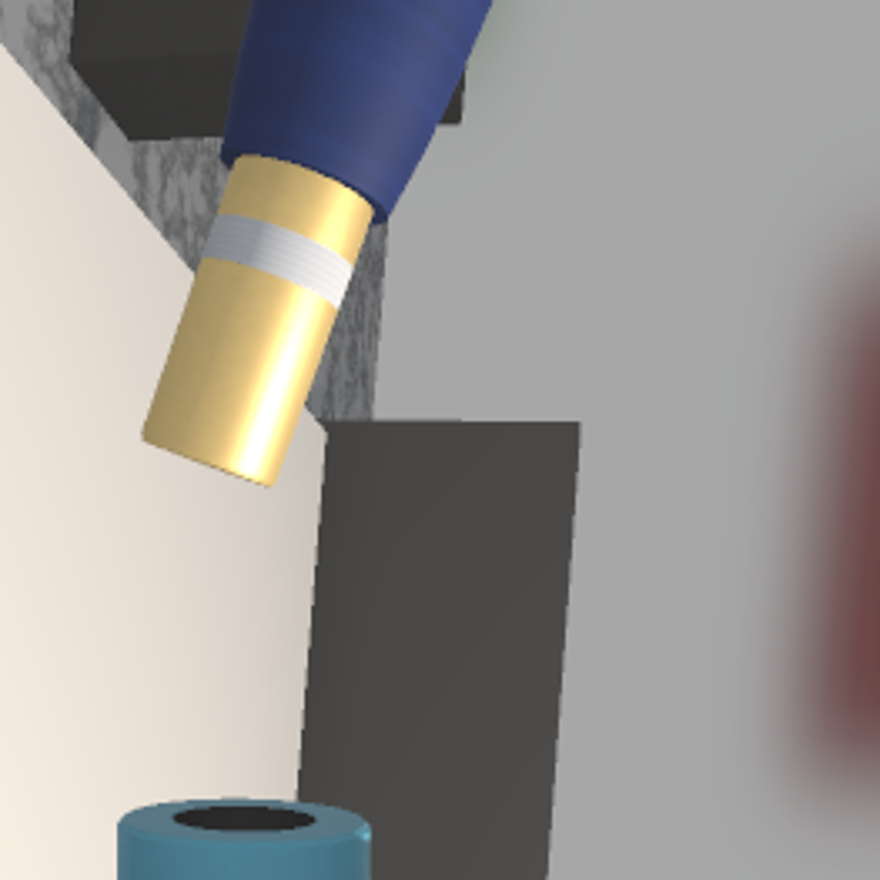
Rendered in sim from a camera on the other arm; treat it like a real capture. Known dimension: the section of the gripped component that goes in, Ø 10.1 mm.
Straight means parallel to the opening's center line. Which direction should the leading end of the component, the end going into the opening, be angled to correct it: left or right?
right
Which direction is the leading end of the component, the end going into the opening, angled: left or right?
left
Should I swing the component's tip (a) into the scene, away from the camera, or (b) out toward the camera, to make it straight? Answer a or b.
b
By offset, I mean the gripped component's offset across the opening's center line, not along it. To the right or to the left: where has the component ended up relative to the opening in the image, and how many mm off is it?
To the left, 3.1 mm
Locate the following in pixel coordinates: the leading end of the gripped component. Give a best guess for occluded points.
x=206, y=464
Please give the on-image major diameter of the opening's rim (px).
144
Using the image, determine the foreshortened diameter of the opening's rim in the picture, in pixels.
26
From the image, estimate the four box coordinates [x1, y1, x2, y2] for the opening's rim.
[172, 806, 316, 831]
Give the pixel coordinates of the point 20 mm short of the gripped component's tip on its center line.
x=304, y=186
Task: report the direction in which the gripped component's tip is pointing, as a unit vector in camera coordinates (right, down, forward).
[-0.34, 0.93, 0.13]
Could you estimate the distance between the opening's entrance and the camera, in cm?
9.4 cm
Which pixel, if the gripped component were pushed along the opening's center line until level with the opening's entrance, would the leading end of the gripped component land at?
x=201, y=820
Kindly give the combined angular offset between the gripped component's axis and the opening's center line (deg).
19
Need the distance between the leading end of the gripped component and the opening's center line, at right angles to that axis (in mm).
3.3
